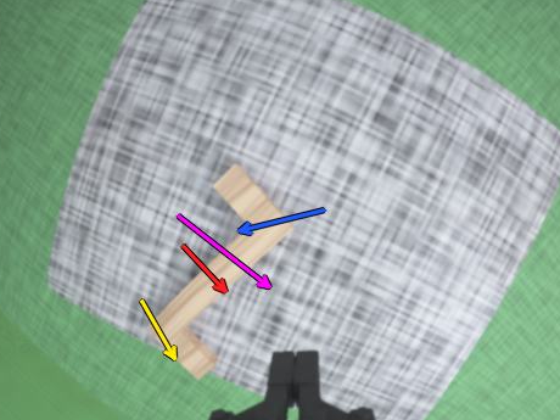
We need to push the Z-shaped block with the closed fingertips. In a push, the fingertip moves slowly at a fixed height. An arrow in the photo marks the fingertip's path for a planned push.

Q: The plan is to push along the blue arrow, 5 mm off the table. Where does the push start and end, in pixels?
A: From [323, 210] to [240, 230]

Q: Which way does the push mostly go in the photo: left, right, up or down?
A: left

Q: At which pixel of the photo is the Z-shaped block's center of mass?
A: [214, 279]

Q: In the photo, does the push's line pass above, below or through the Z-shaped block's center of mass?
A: Above it

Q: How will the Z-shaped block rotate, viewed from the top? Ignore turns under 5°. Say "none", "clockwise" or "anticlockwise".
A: anticlockwise
